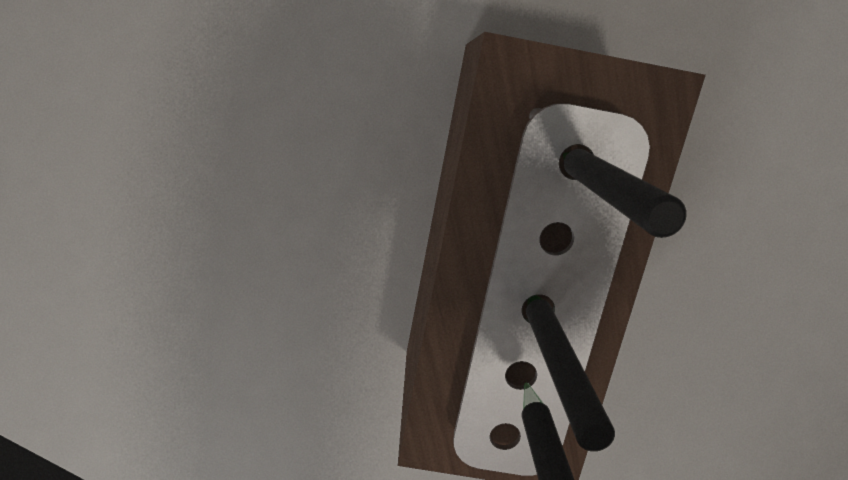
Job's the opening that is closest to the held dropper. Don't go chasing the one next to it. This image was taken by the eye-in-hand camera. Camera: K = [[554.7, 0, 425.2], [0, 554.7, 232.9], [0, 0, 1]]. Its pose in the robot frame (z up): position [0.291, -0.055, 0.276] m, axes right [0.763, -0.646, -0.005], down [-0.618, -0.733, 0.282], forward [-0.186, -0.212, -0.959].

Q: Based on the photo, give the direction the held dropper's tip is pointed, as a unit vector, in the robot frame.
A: [0.00, 0.00, -1.00]

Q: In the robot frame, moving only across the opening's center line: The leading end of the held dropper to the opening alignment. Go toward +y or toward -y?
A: -y

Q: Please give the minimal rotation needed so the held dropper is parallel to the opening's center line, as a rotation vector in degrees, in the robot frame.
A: [0, 0, 0]

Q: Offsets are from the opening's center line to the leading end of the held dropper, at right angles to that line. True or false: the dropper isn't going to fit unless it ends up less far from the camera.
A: False

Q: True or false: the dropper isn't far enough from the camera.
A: True
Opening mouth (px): [521, 375]
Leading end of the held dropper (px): [526, 384]
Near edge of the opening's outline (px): [516, 361]
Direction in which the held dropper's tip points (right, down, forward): [0.01, -0.28, 0.96]
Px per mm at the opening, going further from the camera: 2.6
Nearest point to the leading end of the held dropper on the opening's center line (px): [527, 395]
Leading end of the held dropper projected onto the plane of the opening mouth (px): [520, 365]
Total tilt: 0.0 degrees
